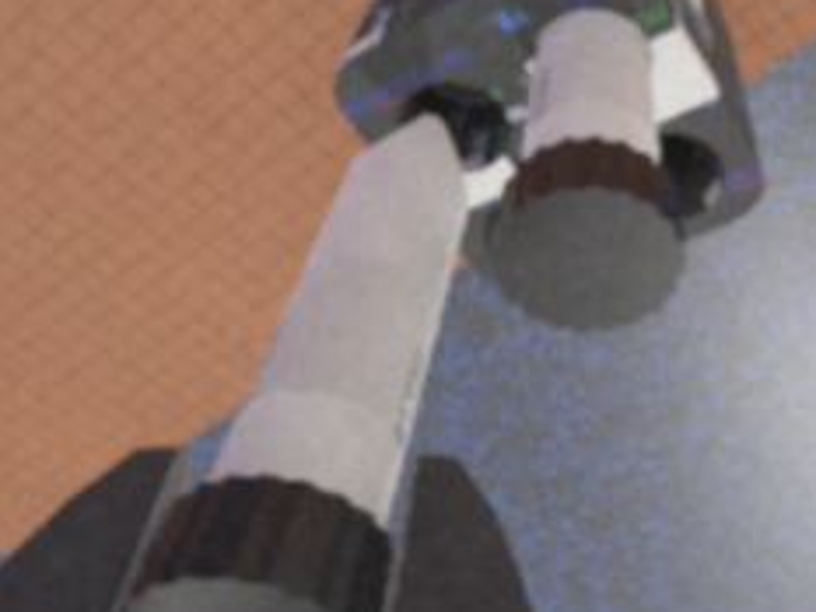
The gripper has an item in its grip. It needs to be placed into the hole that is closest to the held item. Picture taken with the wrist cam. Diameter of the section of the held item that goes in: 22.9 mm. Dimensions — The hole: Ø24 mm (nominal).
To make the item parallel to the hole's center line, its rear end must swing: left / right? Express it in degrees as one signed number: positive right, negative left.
2
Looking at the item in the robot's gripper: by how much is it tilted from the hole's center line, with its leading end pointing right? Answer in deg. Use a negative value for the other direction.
2
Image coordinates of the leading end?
(430, 127)
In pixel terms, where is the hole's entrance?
(454, 129)
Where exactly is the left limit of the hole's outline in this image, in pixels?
(397, 116)
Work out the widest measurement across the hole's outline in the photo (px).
117 px
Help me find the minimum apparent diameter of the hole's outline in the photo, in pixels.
93 px
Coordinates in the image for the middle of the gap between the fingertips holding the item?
(301, 459)
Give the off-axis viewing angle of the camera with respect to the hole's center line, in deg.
36°
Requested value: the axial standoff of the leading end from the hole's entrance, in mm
1.4 mm
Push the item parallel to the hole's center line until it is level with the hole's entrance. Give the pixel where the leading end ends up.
(431, 123)
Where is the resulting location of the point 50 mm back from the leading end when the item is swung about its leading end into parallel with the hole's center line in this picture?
(379, 309)
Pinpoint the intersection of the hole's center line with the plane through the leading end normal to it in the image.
(453, 133)
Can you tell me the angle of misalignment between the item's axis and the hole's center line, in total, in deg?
2°
